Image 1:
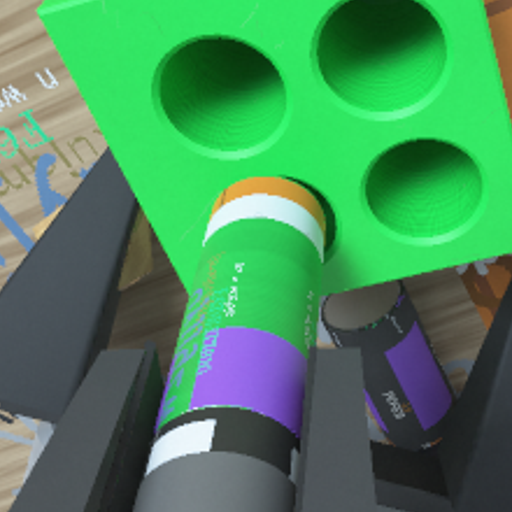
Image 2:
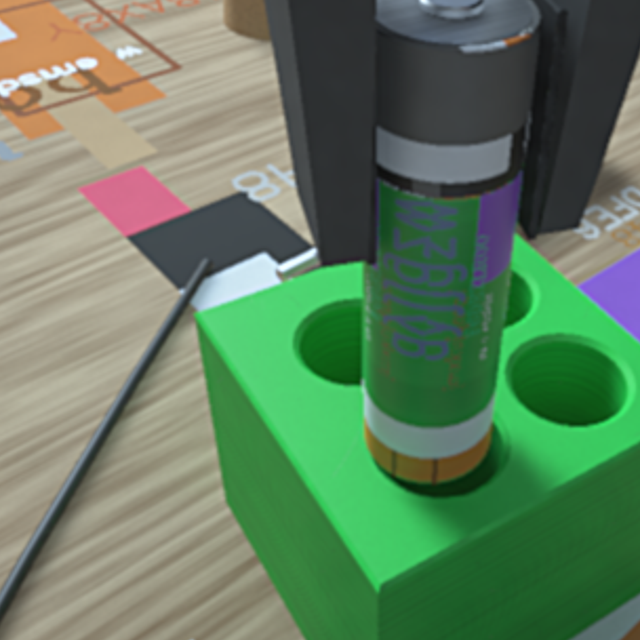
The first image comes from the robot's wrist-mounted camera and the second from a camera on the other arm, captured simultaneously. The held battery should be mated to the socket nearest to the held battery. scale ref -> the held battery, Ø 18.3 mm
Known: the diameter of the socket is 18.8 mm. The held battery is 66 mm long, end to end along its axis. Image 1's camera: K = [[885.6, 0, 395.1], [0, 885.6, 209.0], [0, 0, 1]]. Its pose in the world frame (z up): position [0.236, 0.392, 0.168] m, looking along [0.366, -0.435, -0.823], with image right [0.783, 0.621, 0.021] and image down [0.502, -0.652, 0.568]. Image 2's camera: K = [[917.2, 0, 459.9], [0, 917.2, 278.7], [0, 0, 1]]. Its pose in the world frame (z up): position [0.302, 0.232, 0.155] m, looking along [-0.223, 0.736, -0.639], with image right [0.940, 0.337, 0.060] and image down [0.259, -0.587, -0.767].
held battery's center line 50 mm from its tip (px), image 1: [226, 474]
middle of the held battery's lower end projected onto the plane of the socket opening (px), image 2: [427, 434]
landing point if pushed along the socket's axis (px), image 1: [268, 221]
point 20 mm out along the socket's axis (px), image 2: [447, 340]
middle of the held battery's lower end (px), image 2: [427, 434]
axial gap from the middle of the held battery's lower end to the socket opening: 0.2 mm
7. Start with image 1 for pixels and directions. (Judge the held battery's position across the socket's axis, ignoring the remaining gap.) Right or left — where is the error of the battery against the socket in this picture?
Left
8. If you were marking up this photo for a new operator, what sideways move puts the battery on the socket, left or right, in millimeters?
Right, 1.8 mm
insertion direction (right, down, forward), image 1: [-0.02, -0.57, 0.82]
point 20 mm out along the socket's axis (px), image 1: [266, 310]
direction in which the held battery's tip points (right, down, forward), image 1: [-0.02, -0.57, 0.82]
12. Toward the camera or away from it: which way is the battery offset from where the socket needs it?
Toward
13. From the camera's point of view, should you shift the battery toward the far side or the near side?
The far side
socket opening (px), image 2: [440, 440]
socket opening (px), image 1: [278, 228]
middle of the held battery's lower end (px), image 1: [268, 221]
